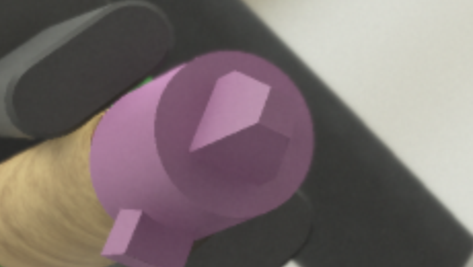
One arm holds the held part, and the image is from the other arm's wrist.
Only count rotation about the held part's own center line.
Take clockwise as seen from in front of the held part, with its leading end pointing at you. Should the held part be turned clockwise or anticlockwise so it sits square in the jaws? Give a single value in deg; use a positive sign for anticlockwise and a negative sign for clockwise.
-26
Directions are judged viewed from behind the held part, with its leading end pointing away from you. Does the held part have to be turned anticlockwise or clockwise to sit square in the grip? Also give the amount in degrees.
26° anticlockwise
